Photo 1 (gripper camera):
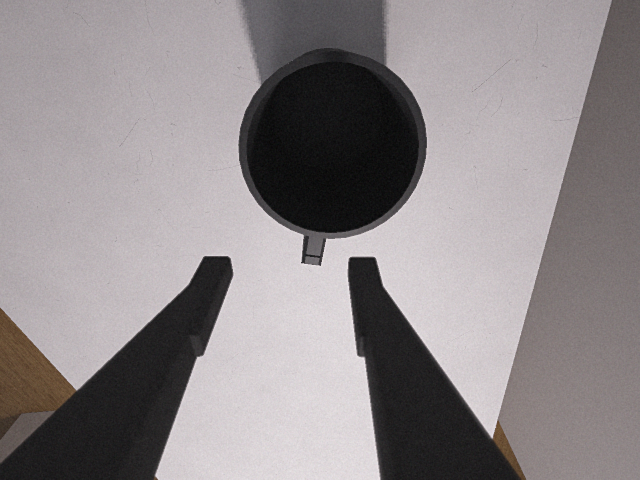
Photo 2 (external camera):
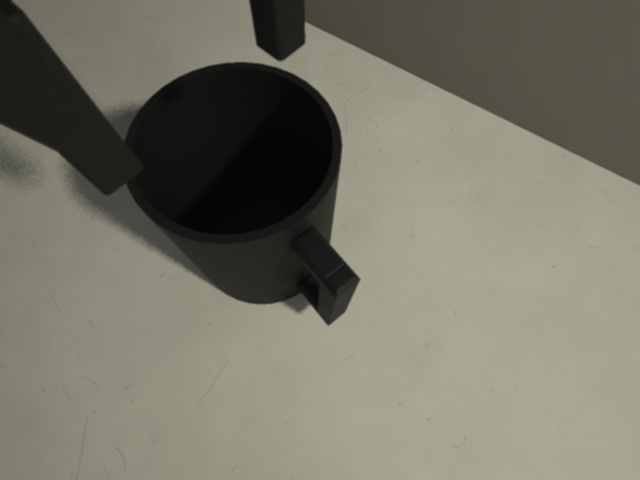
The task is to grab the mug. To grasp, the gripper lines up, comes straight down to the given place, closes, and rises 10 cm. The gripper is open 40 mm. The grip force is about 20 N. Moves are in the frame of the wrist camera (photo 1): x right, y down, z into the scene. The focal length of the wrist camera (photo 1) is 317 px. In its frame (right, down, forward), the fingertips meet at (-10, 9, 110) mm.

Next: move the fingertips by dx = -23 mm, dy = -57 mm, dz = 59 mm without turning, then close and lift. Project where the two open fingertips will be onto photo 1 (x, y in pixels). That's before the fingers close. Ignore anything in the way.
(219, 149) and (294, 150)

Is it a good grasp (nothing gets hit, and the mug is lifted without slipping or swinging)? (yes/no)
yes

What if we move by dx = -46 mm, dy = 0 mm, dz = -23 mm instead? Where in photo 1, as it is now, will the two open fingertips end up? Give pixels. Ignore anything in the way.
(44, 272) and (189, 273)

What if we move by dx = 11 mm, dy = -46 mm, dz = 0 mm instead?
(265, 132) and (380, 133)

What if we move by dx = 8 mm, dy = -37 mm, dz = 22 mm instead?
(265, 172) and (361, 173)

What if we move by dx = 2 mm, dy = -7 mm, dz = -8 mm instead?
(230, 245) and (355, 246)
